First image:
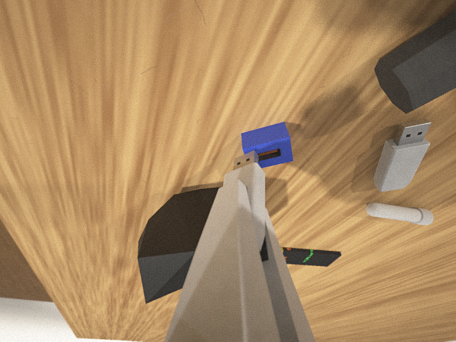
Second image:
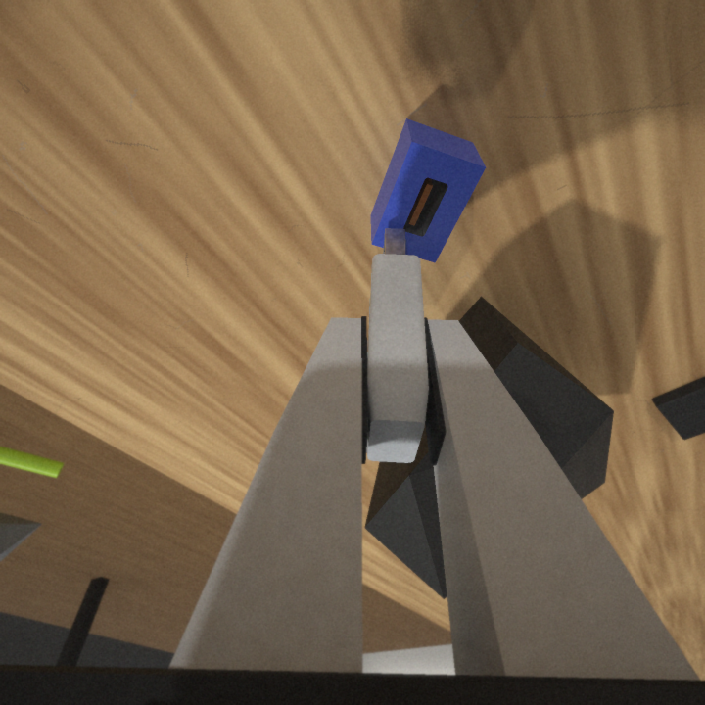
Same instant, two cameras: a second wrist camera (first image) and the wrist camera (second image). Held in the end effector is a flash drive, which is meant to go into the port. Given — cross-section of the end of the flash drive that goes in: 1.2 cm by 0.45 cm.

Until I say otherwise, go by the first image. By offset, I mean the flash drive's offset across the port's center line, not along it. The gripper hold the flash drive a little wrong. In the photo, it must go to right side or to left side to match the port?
Right side
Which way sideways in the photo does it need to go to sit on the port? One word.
right
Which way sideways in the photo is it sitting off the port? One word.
left
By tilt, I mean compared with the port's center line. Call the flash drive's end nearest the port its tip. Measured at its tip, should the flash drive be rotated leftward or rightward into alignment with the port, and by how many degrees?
Leftward, 8°
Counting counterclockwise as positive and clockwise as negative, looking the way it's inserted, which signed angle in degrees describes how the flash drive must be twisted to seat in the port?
-17°
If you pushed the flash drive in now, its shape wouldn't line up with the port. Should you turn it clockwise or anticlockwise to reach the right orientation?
Turn it clockwise.
